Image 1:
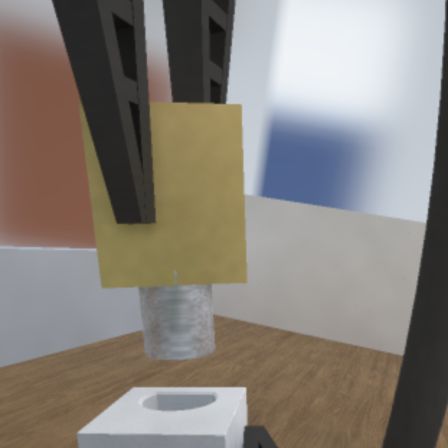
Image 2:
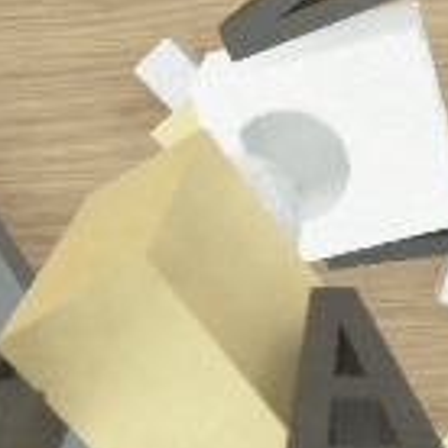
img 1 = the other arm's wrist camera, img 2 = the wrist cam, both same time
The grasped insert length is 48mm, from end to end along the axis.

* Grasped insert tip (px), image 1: (180, 352)
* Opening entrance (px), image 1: (179, 398)
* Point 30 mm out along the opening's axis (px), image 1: (167, 259)
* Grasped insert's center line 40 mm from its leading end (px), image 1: (165, 159)
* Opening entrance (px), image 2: (288, 170)
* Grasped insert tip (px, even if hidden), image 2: (241, 209)
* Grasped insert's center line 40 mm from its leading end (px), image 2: (190, 375)
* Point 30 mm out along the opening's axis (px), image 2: (265, 269)
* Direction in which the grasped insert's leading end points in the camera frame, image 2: [-0.03, -0.46, 0.89]
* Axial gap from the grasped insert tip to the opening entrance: 9.3 mm
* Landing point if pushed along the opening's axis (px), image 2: (249, 182)
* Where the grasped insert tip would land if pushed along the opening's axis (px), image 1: (183, 391)

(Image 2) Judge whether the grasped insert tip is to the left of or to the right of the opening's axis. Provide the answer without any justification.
Left

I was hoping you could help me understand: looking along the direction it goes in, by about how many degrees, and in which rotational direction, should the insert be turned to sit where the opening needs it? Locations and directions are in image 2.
16.4° clockwise

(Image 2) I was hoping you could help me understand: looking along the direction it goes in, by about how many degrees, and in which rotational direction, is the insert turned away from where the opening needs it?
16.4° counterclockwise

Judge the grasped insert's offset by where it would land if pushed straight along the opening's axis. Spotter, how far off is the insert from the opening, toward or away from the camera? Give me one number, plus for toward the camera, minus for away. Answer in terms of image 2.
-3.2 mm

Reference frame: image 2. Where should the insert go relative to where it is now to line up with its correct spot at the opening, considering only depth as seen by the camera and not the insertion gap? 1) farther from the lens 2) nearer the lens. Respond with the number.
2
